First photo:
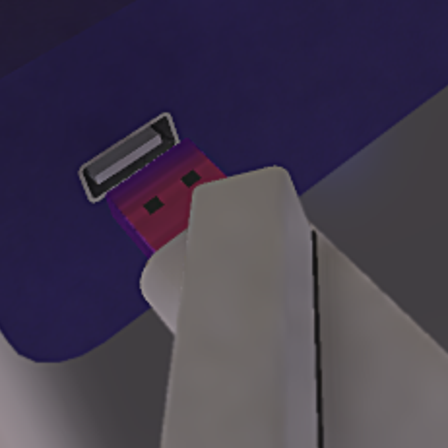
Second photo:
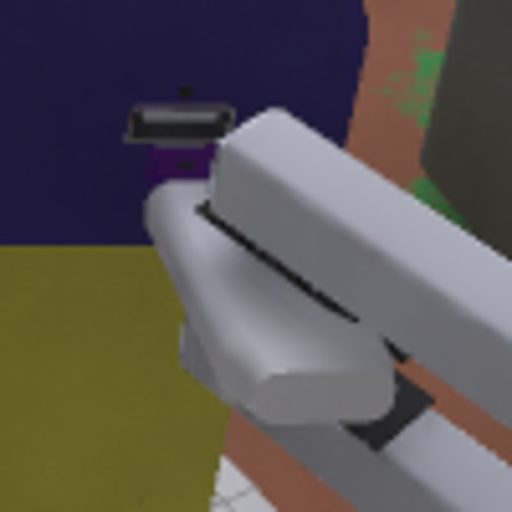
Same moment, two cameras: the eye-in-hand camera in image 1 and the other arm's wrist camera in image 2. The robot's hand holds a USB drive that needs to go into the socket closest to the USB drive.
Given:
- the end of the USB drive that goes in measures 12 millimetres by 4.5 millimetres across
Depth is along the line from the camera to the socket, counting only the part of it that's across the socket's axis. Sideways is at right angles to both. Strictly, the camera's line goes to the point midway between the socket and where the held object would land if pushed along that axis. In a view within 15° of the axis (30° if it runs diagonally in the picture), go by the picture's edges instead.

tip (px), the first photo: (149, 175)
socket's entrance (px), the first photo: (130, 156)
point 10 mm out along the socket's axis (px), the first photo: (171, 194)
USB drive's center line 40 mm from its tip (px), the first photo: (376, 420)
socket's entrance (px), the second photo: (180, 125)
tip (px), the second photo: (194, 160)
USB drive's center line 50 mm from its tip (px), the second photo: (324, 395)
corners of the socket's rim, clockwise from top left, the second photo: (134, 108), (231, 109), (225, 141), (129, 140)
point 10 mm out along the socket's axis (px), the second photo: (199, 173)
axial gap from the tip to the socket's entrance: 6.1 mm
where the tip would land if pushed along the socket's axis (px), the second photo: (182, 130)
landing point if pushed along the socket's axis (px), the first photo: (125, 153)
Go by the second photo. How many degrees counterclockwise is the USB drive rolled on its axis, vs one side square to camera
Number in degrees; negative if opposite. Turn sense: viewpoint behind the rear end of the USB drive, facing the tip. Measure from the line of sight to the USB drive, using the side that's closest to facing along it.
-30
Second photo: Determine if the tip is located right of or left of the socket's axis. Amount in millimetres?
0.0 mm
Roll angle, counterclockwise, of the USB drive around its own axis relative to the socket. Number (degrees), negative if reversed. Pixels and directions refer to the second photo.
2
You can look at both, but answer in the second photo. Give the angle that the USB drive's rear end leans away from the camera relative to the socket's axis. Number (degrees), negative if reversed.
-9
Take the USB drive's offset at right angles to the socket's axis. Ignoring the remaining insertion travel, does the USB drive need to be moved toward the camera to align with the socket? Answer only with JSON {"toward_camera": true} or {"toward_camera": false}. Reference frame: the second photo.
{"toward_camera": true}
